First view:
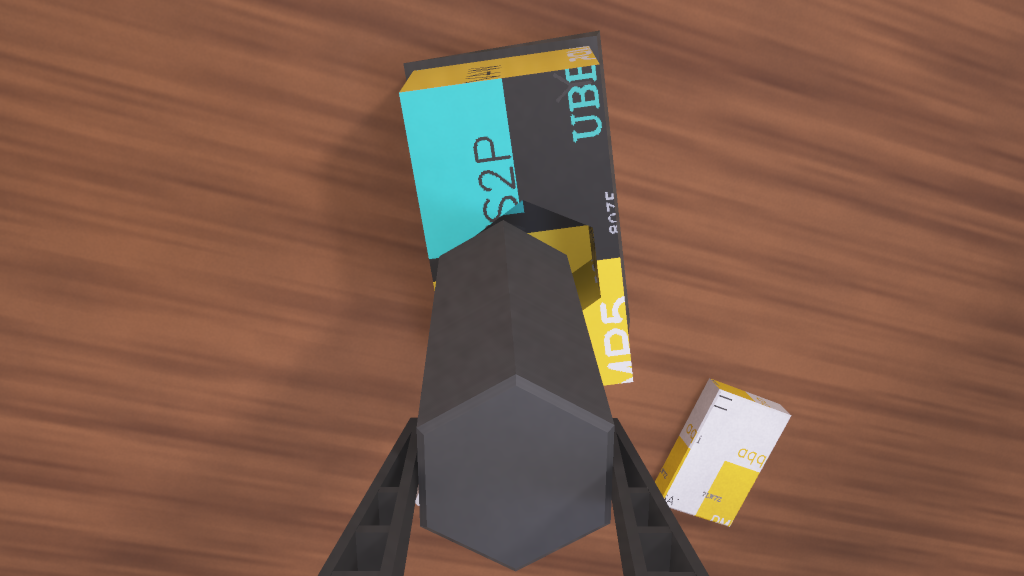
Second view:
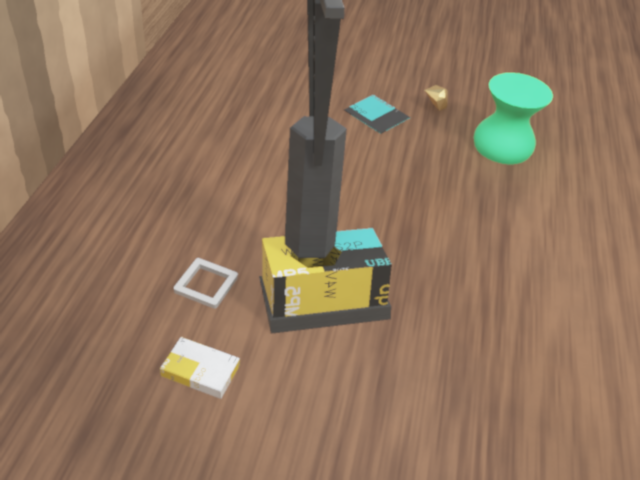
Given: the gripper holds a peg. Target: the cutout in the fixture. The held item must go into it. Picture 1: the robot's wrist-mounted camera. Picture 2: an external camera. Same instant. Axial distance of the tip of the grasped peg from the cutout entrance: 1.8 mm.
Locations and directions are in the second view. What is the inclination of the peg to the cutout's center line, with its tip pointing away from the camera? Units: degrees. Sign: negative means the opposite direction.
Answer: 2
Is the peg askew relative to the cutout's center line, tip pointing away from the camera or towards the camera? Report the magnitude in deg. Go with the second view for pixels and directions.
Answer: Away, 2°
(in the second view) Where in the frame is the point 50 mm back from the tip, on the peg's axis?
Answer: (314, 183)
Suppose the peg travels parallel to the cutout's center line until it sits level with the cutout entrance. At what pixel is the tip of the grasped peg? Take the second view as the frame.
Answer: (309, 247)
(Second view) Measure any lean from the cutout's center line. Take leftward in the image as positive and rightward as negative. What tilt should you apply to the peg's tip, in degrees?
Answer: -2°
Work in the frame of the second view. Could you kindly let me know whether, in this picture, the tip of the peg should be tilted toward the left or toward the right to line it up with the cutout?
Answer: The tip should be tilted toward the right.
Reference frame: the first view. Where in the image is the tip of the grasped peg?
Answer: (503, 288)
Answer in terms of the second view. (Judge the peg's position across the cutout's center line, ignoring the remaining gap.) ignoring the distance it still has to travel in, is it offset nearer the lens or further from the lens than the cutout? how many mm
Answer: further from the lens, 6.9 mm
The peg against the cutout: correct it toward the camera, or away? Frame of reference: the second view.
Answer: toward the camera
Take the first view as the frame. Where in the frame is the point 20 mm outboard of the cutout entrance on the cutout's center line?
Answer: (534, 301)
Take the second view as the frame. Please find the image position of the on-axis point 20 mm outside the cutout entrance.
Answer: (317, 229)
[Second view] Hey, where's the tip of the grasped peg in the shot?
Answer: (309, 245)
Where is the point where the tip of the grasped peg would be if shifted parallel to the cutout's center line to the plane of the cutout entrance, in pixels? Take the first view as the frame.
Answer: (503, 286)
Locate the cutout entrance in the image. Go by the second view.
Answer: (316, 253)
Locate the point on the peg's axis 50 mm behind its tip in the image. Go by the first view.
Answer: (508, 372)
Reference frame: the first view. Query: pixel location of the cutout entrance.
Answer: (532, 271)
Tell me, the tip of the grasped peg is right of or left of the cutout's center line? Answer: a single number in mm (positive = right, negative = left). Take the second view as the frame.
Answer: -4.6
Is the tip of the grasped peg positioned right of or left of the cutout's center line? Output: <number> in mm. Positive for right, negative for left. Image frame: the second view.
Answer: -4.6
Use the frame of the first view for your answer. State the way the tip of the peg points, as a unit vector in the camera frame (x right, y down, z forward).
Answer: [-0.03, -0.33, 0.94]
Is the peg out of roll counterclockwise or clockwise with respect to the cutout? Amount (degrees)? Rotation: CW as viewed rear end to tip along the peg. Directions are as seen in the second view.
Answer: Clockwise, 8°
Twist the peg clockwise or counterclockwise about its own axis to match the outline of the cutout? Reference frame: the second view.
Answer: Counterclockwise
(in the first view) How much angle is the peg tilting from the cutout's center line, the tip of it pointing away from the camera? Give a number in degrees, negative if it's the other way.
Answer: 1
